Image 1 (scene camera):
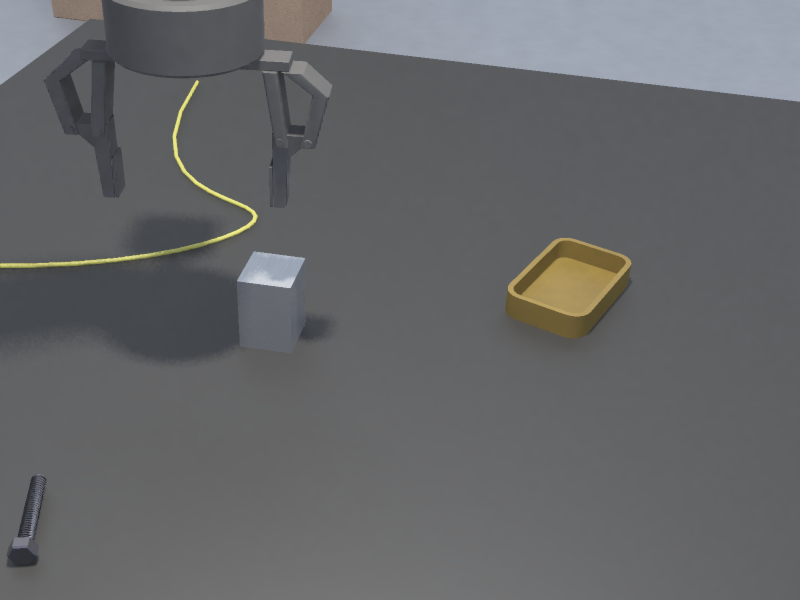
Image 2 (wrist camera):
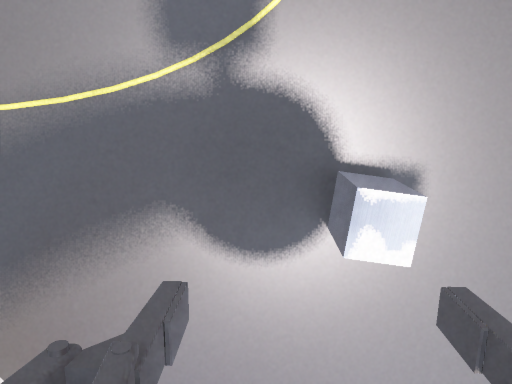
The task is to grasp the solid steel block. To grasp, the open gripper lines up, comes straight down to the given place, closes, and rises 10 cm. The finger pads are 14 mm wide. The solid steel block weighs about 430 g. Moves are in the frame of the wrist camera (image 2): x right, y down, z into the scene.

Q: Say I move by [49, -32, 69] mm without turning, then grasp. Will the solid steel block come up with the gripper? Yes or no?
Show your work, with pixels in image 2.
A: Open fingertips: [303, 203] and [467, 205]
Their height above the table: 25 mm
Way in: clear.
The fingers overlap it by 22 mm from their tips.
Width at the pads: 34 mm
Once gripped, the pads press on it about 5° from head-on.
Weight: about 430 g
Center of mass: [370, 214], 6 mm horizontally from the middle of where it's gripped
The pads can hold that.
Answer: Yes

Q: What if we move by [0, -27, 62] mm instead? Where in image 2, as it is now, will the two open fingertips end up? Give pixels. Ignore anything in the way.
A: [210, 212] and [378, 215]

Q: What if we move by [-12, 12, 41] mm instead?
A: [179, 301] and [368, 305]

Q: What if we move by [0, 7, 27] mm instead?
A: [199, 299] and [405, 304]

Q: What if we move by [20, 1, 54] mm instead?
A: [249, 270] and [425, 274]

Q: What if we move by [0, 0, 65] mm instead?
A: [211, 264] and [376, 267]

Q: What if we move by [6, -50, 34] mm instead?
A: [215, 163] and [412, 166]
